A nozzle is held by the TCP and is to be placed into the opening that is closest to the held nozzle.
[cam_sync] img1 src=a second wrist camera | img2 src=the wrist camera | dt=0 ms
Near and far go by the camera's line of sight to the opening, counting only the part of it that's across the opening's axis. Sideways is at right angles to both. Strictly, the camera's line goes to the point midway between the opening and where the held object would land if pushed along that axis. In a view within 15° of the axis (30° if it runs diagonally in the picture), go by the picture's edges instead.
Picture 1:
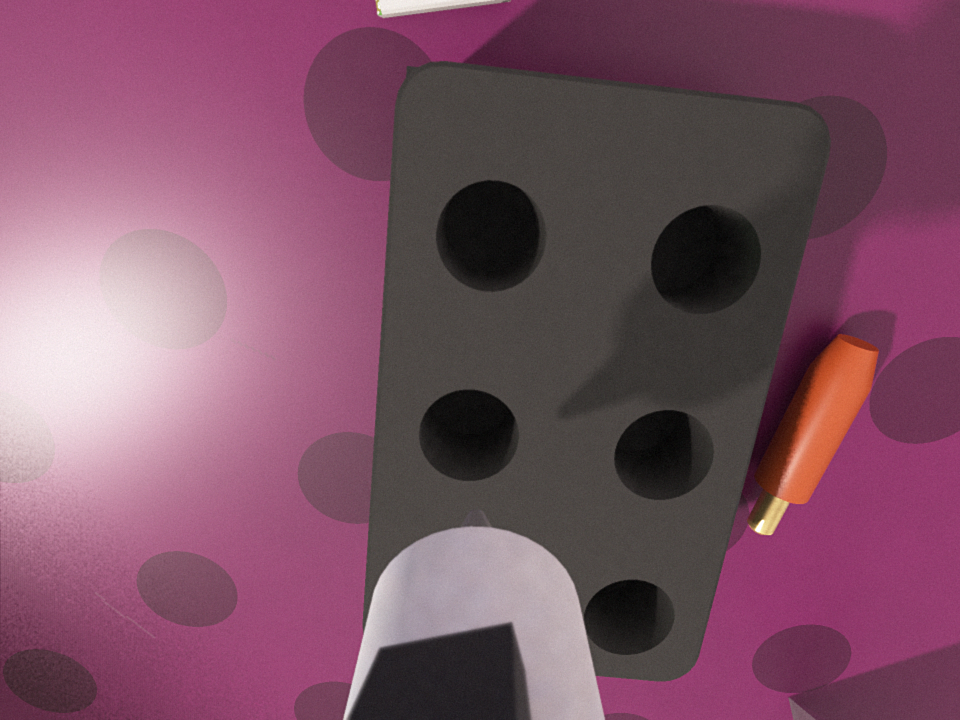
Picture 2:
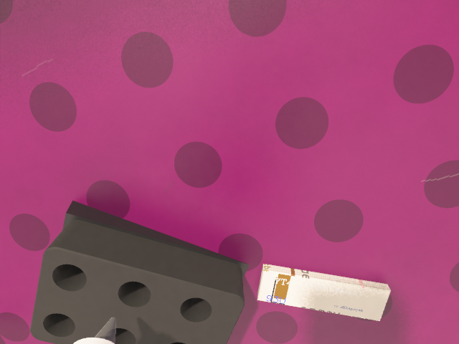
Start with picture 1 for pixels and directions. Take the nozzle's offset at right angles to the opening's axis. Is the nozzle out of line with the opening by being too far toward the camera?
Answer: No
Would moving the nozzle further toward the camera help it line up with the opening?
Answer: Yes
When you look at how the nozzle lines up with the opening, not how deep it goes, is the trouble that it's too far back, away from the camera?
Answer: Yes
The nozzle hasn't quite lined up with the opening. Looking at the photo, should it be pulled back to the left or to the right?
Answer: It should be pulled back to the left.
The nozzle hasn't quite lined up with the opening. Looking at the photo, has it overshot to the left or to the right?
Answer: It has overshot to the right.
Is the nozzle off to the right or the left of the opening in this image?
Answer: The right
